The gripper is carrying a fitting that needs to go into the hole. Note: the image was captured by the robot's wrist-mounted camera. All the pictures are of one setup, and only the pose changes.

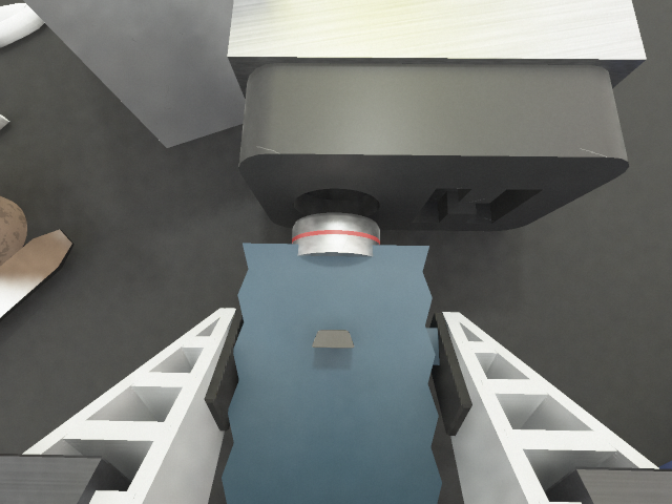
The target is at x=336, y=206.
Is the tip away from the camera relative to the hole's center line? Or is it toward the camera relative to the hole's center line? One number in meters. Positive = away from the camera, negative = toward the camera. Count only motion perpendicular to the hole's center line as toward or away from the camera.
0.0000
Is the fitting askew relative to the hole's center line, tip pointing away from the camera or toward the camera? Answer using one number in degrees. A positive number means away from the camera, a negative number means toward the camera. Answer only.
0
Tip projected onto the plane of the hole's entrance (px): x=336, y=206

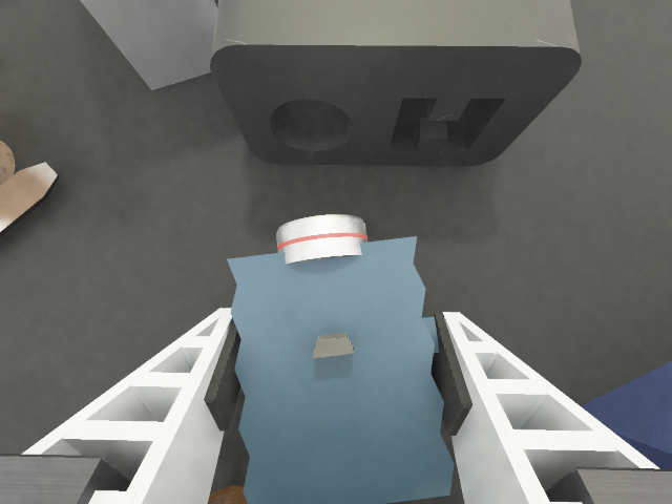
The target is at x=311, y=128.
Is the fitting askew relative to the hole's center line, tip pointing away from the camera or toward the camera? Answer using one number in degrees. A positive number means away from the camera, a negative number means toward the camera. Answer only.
-4
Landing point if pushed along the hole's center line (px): x=323, y=129

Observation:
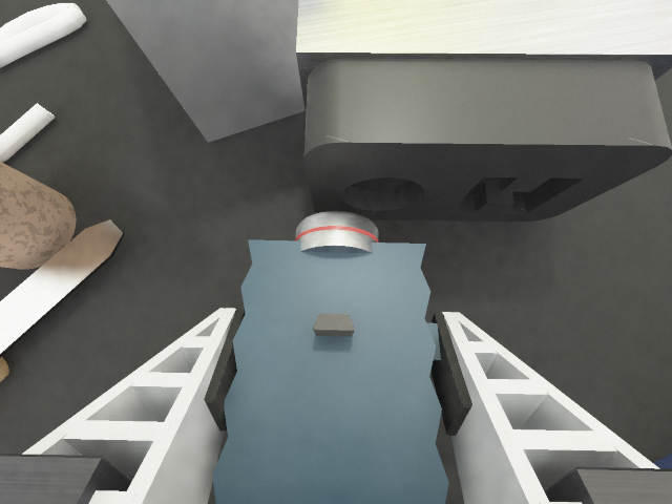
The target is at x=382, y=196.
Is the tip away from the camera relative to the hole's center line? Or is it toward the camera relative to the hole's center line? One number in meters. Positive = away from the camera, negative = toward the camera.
+0.0001
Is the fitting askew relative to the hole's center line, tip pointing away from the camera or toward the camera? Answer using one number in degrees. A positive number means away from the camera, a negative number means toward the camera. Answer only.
+10
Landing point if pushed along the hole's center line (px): x=337, y=197

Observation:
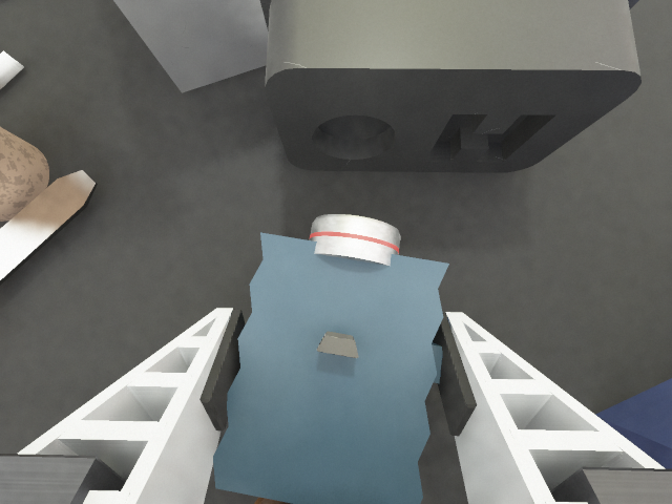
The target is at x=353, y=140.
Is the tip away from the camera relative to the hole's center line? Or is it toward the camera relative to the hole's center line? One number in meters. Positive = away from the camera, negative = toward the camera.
-0.0017
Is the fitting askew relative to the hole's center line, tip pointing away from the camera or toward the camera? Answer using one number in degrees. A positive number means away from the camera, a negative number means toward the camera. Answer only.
0
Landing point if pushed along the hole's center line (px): x=357, y=137

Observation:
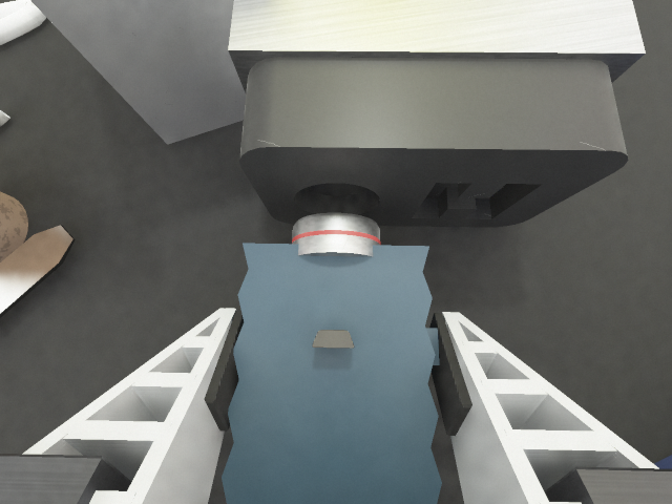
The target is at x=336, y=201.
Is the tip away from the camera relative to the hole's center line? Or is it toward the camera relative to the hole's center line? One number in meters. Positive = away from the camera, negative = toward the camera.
0.0000
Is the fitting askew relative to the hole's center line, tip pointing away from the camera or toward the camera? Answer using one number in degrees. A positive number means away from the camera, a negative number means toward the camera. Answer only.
0
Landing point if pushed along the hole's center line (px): x=336, y=202

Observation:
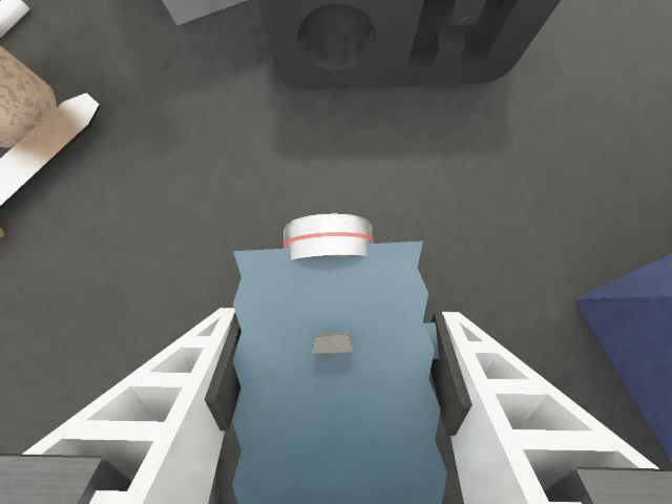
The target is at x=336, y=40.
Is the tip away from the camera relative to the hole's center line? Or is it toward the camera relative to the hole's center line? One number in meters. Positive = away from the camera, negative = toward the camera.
-0.0013
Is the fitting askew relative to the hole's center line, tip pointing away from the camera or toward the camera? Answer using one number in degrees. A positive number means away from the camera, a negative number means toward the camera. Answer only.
0
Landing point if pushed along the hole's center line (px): x=326, y=37

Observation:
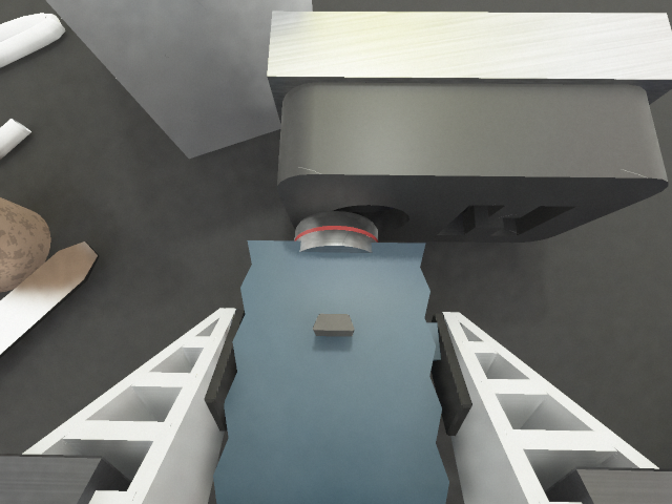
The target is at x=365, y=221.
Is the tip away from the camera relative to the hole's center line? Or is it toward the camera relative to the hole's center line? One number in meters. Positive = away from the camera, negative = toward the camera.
+0.0031
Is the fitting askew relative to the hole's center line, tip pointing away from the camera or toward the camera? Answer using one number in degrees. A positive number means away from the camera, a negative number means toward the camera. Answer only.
+10
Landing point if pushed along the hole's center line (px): x=336, y=224
